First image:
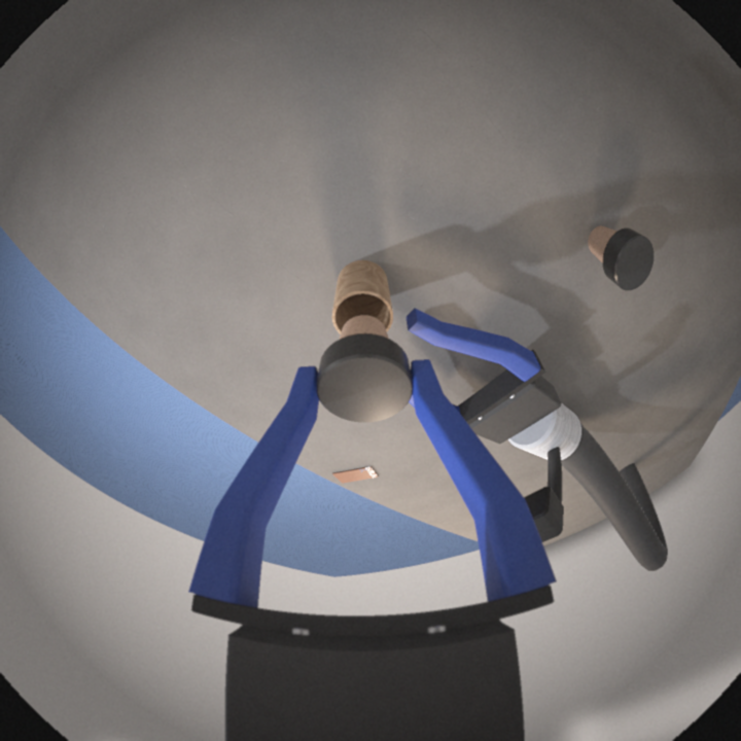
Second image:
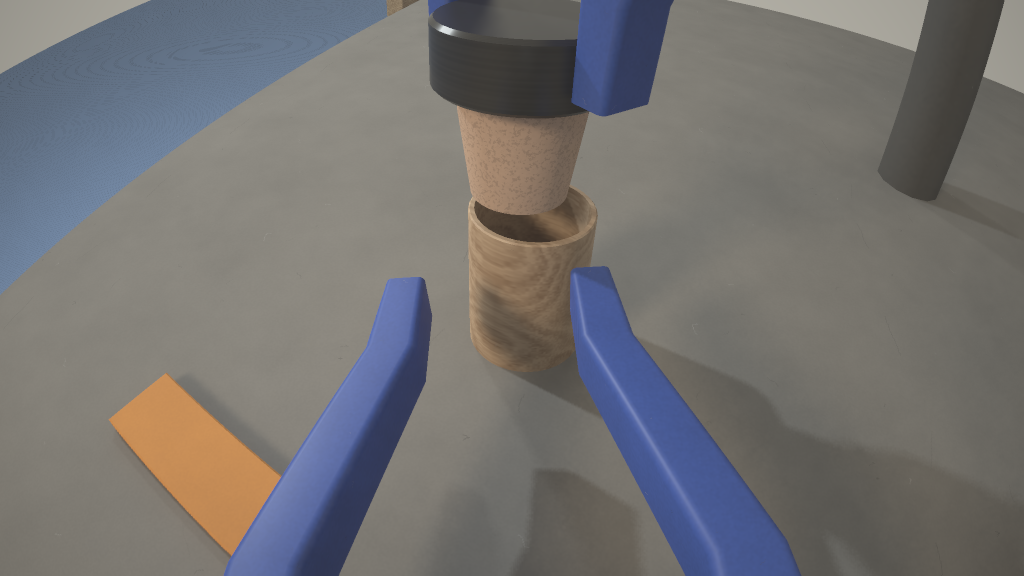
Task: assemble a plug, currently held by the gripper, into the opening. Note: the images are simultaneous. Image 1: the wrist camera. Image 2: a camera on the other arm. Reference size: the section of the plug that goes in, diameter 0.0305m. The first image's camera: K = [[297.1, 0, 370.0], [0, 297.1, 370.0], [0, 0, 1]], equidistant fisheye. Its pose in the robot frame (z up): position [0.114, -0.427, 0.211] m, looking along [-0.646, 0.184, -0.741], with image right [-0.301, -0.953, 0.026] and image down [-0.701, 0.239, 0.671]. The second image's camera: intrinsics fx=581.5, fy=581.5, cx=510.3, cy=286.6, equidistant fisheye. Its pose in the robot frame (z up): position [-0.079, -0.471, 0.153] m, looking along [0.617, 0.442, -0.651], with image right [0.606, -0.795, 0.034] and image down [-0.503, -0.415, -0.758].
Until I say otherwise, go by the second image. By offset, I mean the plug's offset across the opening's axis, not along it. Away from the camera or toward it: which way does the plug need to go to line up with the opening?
away

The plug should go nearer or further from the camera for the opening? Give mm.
Further, 3.8 mm.

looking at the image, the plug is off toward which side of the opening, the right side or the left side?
the left side
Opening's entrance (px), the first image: (362, 318)
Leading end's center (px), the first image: (363, 334)
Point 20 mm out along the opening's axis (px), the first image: (362, 339)
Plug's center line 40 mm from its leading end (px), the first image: (364, 386)
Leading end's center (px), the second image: (519, 188)
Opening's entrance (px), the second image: (533, 207)
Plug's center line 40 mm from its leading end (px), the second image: (526, 34)
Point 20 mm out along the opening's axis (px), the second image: (537, 139)
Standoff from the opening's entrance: 8.0 mm
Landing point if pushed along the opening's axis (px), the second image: (517, 214)
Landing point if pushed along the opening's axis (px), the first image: (363, 326)
